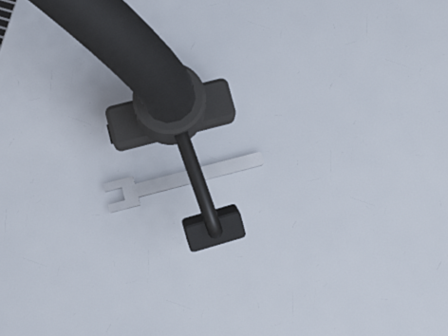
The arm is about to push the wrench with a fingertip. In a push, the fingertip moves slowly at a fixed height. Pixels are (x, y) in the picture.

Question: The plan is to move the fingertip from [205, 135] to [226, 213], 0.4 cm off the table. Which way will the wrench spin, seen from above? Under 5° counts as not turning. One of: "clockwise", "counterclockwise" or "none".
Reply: clockwise
